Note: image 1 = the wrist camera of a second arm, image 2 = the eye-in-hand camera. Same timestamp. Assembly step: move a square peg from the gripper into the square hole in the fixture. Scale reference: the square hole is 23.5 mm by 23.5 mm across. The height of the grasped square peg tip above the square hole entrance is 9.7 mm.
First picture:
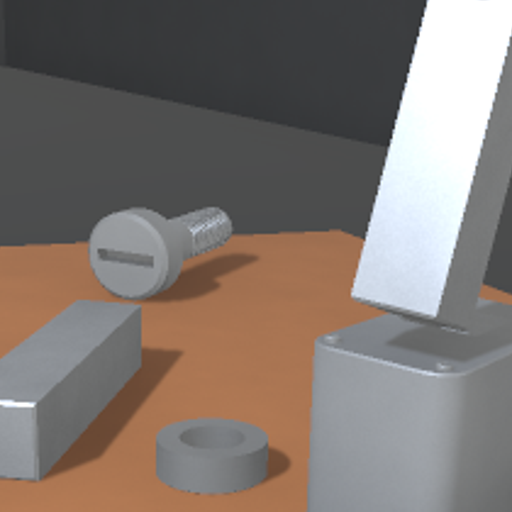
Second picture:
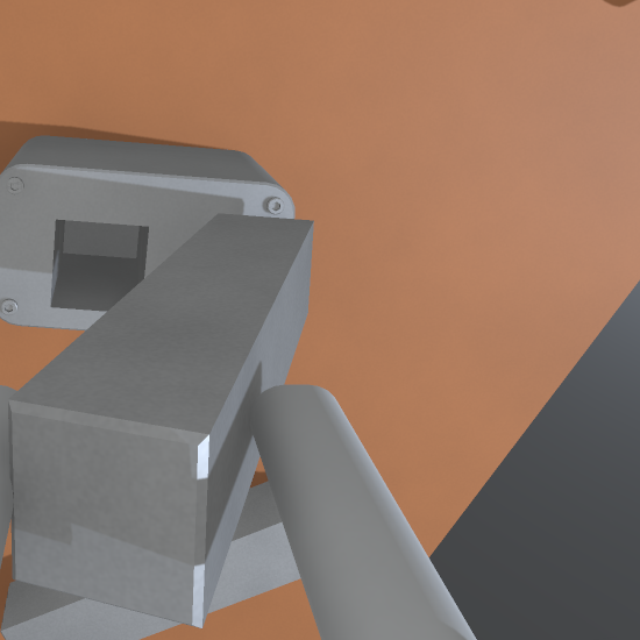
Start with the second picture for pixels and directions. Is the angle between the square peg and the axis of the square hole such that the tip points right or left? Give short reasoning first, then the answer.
Tip at (263, 261)
50 mm back along its center line: (219, 330)
If it were straight, that would be at (316, 347)
The difference has a component of 89.2 px left
At about 5.66 px/mm, that's 89.2 / 5.66 = 15.8 mm
Its tail end leans asin(15.8 / 50) = 18° that way, so its tip points right
So: right

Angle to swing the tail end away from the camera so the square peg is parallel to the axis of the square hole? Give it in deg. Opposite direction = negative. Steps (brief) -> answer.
Tip at (263, 261)
50 mm back along its center line: (219, 330)
If it were straight, that would be at (316, 347)
The difference has a component of 32.6 px toward the camera
At about 5.17 px/mm, that's 32.6 / 5.17 = 6.3 mm
Its tail end leans asin(6.3 / 50) = 7° that way, so its tip points away from the camera
So: 7

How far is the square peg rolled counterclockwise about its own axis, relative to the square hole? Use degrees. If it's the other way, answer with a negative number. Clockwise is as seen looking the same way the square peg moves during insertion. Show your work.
Across its tip, its midline runs from (220, 257) to (307, 266)
Matched to the square hole, that would run from (221, 254) to (307, 269)
So it's rolled about 5° counterclockwise
So: 5

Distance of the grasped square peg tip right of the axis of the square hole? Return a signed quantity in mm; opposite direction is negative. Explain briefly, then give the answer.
Tip at (263, 261), square hole at (99, 267)
Gap along the axis ≈ 9.7 mm
Pushed straight in, it lands at (256, 250)
Its miss has a component of 156.4 px right
Scale that way ≈ 3.95 px/mm
Offset = 156.4 / 3.95 = 39.6 mm
So: 39.6
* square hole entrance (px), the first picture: (457, 319)
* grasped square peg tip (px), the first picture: (410, 316)
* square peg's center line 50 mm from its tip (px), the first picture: (464, 113)
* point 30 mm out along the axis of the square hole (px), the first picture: (467, 210)
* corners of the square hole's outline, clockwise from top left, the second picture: (55, 219), (149, 226), (141, 314), (50, 307)
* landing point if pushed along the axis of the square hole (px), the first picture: (407, 355)
